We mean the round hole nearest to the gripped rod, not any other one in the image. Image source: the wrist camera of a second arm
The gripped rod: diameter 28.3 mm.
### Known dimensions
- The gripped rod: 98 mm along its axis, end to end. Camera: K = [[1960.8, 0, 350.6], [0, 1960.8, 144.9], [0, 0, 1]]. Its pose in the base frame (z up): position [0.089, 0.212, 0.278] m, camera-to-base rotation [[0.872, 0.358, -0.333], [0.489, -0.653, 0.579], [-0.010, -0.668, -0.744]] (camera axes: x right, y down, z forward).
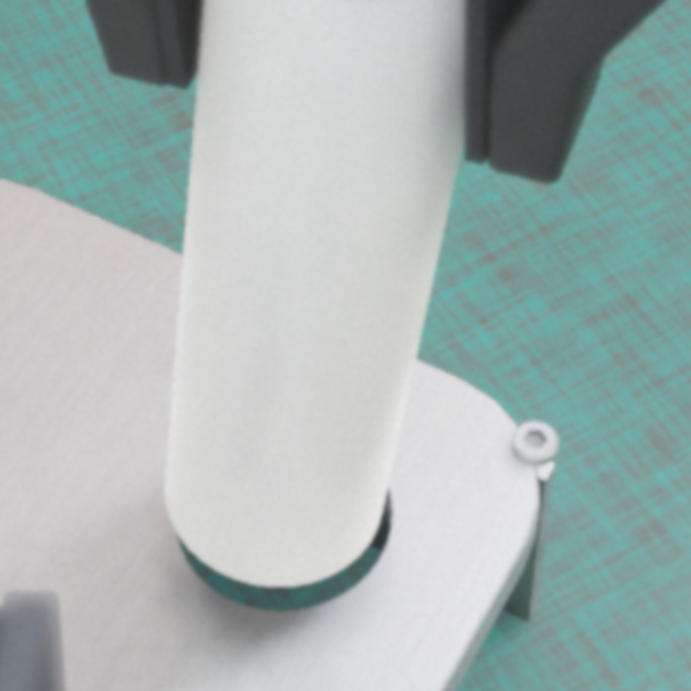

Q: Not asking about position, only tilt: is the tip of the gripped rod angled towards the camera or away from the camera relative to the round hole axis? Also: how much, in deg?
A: 2° towards
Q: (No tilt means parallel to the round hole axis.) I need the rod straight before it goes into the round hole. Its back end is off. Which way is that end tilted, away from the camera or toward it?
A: Away from the camera.
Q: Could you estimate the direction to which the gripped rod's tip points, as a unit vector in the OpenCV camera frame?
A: [-0.11, 0.69, 0.71]
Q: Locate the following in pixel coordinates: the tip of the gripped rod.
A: (274, 491)
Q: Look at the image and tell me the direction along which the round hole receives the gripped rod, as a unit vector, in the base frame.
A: [0.00, 0.00, -1.00]
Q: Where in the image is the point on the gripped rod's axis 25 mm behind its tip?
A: (292, 374)
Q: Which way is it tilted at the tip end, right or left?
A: left
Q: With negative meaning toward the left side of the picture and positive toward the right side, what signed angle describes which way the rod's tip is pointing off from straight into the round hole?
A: -7°
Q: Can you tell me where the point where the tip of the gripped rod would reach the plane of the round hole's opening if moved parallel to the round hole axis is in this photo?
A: (277, 528)
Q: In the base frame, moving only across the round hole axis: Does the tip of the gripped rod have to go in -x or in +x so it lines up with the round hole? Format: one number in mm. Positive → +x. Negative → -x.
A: -0.3
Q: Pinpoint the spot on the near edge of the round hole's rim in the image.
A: (291, 610)
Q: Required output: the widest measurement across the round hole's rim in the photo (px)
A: 218
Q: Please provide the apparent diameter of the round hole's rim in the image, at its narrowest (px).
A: 188
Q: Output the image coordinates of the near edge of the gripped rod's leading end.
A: (281, 586)
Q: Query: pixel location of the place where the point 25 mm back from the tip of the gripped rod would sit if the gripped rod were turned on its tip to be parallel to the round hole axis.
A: (266, 380)
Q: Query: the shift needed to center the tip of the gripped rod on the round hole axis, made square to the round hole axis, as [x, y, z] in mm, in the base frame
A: [-0.3, 2.5, 0.0]
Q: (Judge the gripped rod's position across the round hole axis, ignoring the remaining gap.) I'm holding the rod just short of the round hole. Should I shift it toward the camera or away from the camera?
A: I should shift it away from the camera.
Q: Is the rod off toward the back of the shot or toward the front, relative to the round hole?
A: Toward the front
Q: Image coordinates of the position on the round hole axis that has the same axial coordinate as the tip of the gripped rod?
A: (281, 476)
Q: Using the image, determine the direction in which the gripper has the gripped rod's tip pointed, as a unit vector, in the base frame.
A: [-0.09, -0.10, -0.99]
